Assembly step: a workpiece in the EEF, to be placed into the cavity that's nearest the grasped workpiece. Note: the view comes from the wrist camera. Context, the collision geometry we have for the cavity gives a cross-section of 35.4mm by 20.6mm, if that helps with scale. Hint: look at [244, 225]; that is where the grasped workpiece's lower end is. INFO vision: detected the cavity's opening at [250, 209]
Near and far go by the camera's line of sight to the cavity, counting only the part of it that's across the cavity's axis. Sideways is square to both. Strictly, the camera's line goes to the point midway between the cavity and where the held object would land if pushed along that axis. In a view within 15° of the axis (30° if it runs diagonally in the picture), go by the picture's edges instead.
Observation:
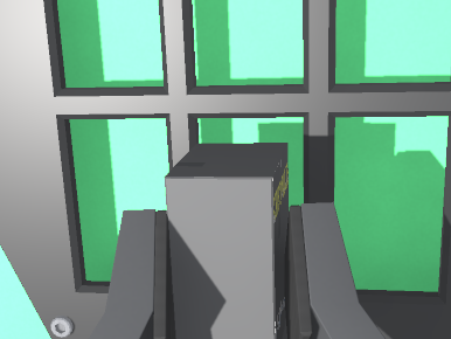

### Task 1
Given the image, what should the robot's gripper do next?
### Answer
It's lined up and straight, so guide it straight in.
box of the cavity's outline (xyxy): [193, 118, 303, 294]
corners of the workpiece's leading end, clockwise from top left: [197, 142], [288, 142], [289, 303], [205, 300]
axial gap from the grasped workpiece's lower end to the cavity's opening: 6.8 mm
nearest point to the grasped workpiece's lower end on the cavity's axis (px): [245, 220]
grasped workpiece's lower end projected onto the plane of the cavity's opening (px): [249, 214]
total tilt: 0 deg
